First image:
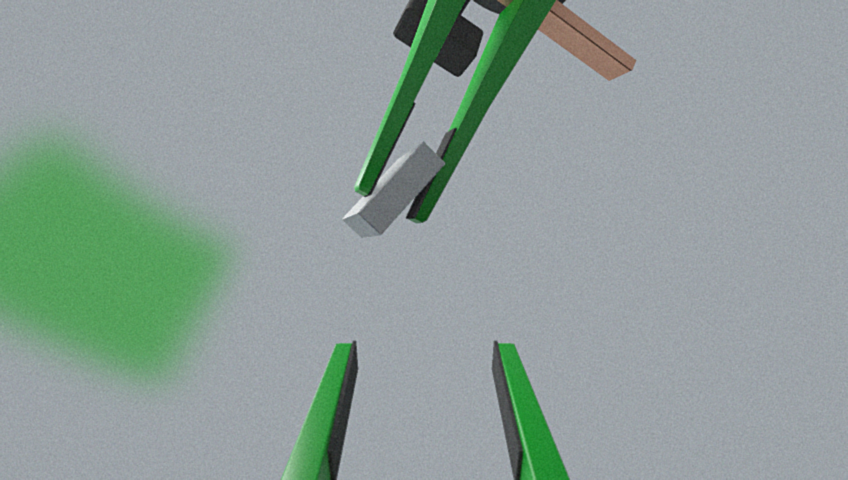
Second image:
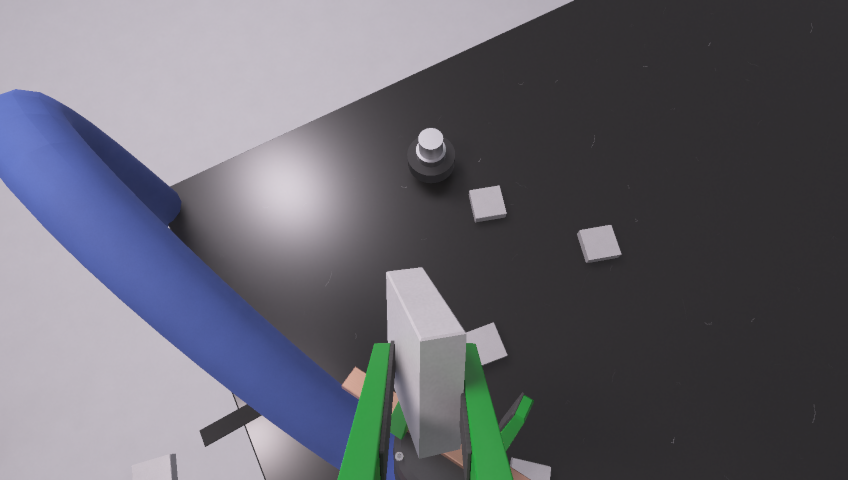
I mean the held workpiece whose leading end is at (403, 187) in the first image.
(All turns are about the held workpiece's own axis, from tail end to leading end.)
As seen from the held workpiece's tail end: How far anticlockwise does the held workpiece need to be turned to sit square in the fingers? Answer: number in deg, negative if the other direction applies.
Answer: -17

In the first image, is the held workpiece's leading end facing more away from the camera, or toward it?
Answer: toward

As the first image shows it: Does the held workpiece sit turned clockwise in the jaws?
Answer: yes

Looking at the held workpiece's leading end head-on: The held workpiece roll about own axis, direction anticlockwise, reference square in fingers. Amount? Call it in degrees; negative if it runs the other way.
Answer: -17
